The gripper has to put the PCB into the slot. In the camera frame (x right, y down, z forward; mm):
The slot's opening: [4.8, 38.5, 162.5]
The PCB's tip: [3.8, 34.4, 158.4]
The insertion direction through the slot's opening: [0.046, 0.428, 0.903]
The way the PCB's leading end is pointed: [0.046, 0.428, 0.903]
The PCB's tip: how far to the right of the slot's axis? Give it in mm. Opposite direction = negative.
-0.7
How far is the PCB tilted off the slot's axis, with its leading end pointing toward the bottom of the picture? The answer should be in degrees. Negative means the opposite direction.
0.0
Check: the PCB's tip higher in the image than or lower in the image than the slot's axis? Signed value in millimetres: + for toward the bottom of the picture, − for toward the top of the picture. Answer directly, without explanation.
-2.0
